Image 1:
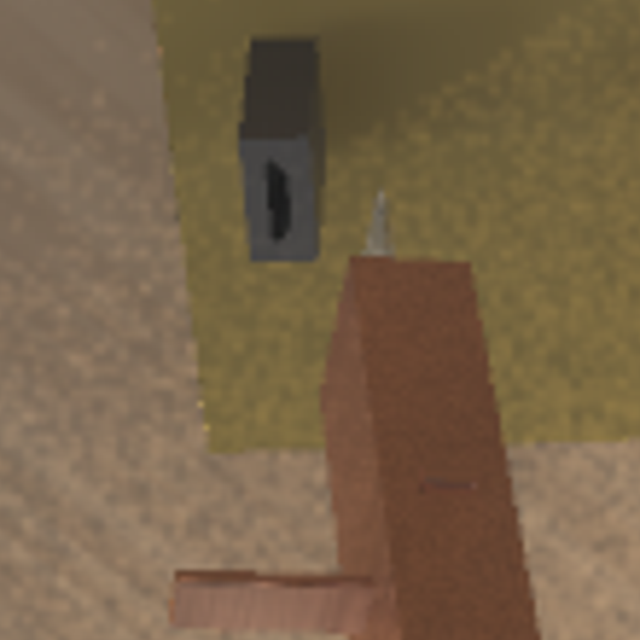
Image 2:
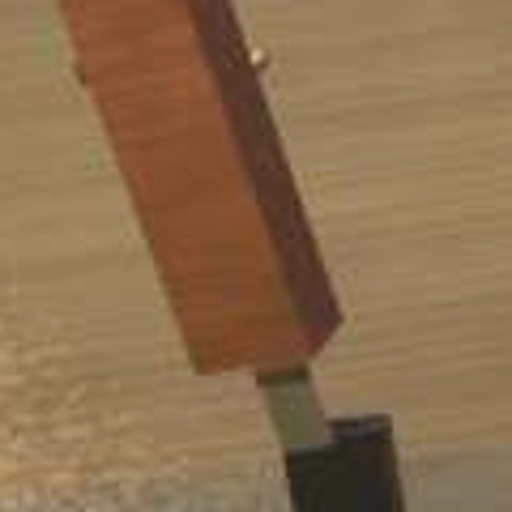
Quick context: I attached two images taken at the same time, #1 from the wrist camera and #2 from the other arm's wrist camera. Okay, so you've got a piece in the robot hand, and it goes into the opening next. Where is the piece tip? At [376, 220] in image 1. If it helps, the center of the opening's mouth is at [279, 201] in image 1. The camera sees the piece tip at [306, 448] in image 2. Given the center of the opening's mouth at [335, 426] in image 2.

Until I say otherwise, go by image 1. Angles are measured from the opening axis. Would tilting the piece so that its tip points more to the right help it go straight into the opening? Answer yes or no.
yes
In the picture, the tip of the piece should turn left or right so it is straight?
right
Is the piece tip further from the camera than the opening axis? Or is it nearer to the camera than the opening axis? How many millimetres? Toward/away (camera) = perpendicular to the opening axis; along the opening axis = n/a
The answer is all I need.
Further, 0.5 mm
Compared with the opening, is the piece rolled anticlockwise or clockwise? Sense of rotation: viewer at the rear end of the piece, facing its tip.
Clockwise
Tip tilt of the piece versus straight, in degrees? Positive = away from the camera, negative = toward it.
-7°
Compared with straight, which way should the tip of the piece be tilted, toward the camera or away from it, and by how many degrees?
Away from the camera, 7°
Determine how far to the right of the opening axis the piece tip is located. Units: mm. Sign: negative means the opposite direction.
5.0
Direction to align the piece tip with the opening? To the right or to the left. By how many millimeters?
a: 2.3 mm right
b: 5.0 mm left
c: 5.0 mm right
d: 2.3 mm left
b
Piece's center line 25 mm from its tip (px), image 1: [433, 597]
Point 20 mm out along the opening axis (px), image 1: [255, 450]
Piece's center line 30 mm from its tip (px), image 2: [167, 64]
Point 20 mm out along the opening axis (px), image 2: [289, 161]
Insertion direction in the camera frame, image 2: [0.15, 0.96, 0.23]
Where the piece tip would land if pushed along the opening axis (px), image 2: [307, 452]
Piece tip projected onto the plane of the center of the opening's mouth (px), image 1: [377, 216]
